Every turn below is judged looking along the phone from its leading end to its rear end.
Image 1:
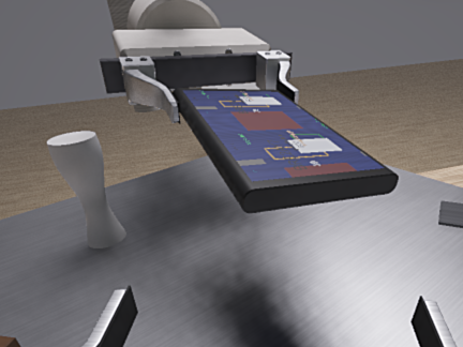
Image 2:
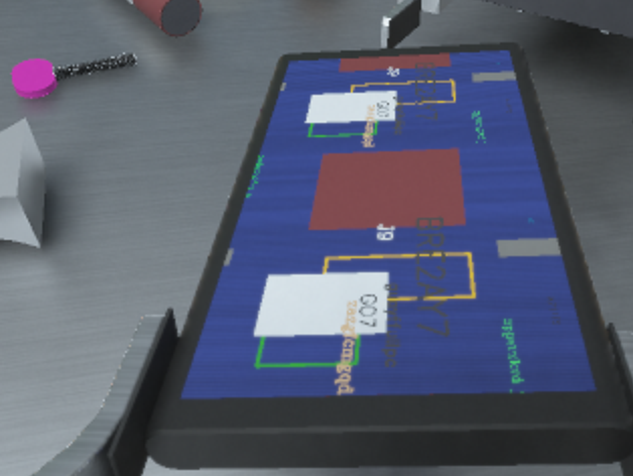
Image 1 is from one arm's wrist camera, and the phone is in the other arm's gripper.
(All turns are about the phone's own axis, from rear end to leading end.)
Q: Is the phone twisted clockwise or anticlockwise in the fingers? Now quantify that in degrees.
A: clockwise, 5 deg
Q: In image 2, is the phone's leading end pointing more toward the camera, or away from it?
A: away
